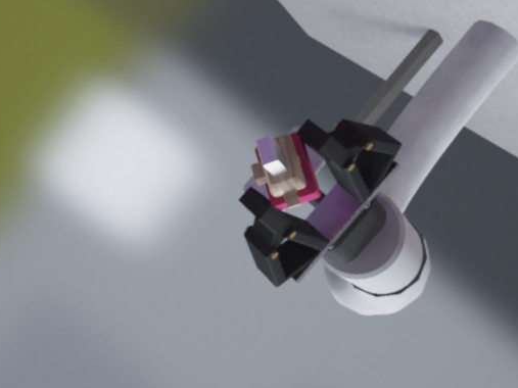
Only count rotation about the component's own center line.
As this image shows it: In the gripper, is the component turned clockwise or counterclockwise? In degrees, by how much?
Clockwise, 31°
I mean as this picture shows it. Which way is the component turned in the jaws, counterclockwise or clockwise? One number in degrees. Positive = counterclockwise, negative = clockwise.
-31
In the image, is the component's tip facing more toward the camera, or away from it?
Toward
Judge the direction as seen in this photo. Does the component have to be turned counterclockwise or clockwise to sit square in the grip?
Counterclockwise
